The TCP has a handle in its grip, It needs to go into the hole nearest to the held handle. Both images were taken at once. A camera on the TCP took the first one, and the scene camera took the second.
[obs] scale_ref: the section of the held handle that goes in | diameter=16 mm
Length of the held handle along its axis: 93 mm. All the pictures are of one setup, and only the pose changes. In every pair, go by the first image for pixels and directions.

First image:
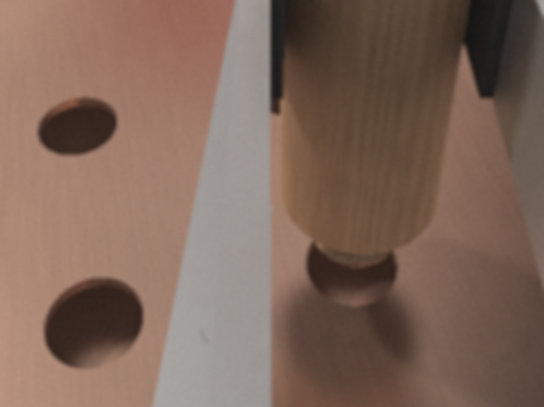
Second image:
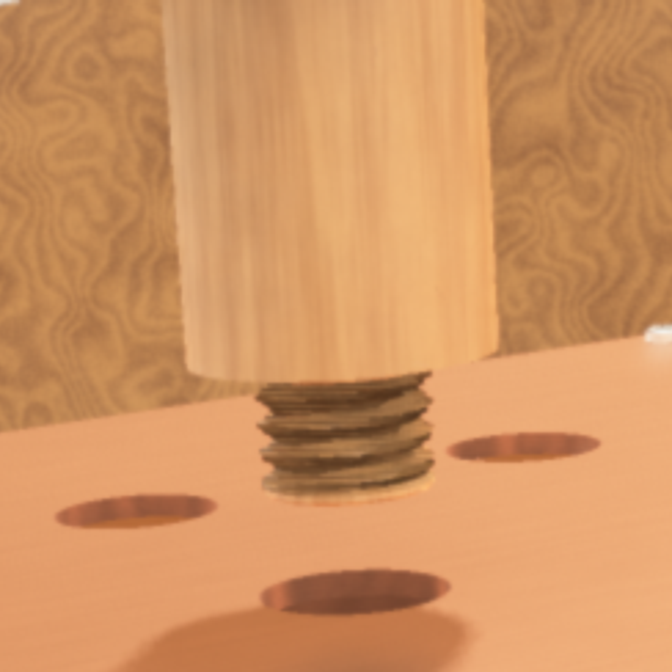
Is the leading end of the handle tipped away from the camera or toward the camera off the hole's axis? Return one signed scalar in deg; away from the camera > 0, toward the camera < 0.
0
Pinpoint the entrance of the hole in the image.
(351, 263)
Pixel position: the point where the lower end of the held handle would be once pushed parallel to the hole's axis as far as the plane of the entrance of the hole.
(351, 263)

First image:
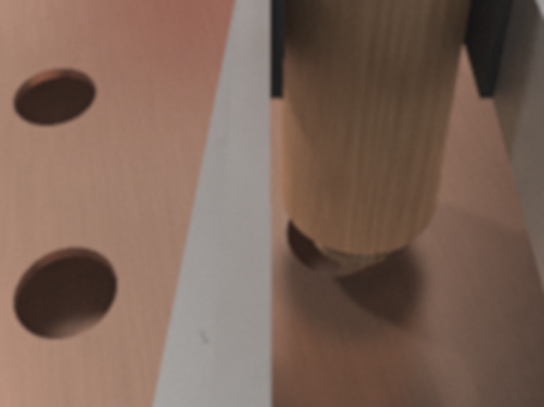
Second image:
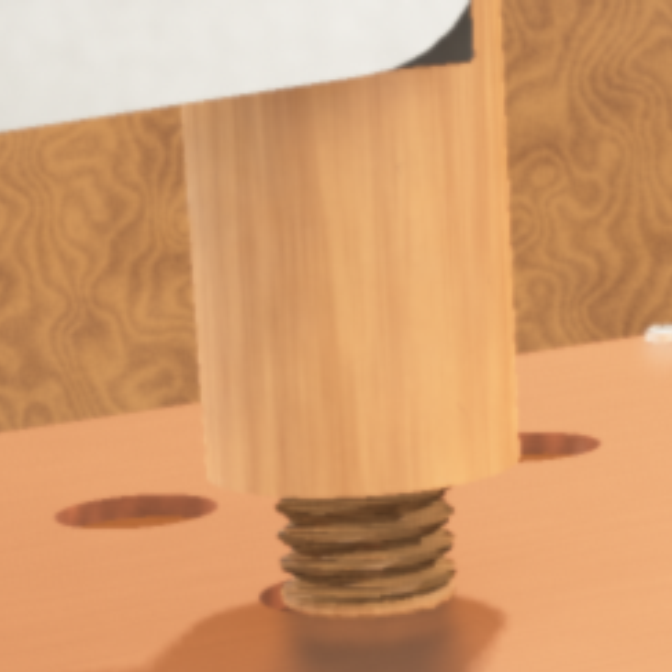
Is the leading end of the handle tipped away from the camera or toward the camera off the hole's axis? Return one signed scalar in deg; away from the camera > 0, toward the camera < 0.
0
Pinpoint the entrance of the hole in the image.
(334, 233)
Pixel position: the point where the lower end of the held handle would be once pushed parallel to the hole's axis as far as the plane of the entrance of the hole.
(354, 231)

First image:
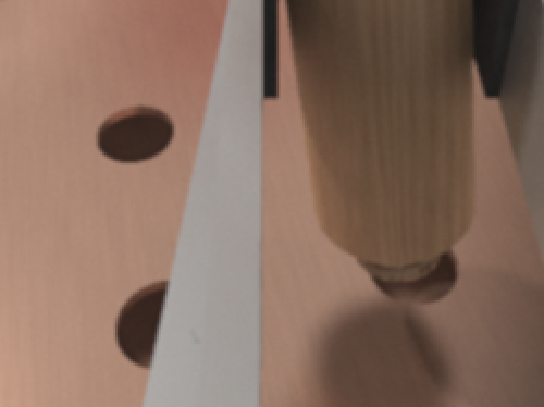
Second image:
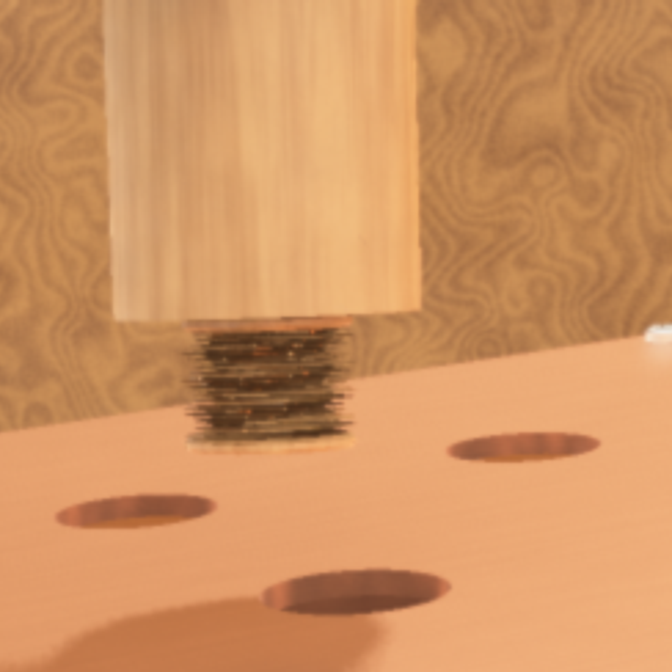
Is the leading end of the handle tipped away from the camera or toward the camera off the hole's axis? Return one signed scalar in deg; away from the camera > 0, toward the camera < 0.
-2
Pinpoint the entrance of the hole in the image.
(412, 263)
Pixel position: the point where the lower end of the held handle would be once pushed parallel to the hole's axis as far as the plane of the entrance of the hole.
(393, 292)
